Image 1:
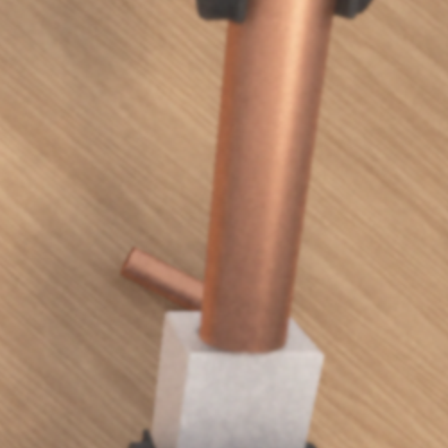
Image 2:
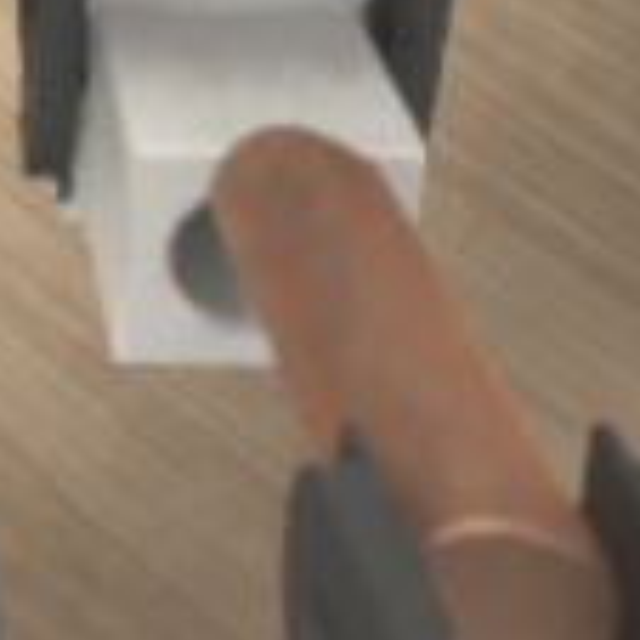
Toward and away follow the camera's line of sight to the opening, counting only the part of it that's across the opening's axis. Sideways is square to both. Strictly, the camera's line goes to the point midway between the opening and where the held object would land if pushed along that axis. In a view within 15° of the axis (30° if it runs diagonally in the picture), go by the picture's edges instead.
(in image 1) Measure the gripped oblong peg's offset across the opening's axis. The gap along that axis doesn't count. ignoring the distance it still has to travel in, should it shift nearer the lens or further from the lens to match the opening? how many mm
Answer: further from the lens, 6 mm
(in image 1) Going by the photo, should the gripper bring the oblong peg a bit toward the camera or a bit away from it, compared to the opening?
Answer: A bit away from the camera, 6 mm.
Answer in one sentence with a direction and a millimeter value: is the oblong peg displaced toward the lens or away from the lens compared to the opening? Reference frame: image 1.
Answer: It is displaced 6 mm toward the lens.
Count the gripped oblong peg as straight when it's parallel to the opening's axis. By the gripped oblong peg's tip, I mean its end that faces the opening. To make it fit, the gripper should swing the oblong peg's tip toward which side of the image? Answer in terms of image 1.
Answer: Left
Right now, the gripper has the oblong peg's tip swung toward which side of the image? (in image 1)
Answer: Right
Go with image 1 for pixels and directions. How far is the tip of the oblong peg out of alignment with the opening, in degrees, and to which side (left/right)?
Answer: 2 degrees, right
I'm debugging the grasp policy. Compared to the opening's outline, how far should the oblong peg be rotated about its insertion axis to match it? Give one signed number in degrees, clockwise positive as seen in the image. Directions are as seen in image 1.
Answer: -25°
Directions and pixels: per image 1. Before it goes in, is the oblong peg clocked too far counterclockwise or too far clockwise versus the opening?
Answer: clockwise
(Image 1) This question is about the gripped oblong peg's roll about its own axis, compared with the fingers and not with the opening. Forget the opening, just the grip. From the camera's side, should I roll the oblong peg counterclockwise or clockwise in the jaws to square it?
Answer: counterclockwise
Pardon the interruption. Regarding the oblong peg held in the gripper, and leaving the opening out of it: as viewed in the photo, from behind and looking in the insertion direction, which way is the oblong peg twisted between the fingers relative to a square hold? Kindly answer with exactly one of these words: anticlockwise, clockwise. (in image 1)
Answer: clockwise
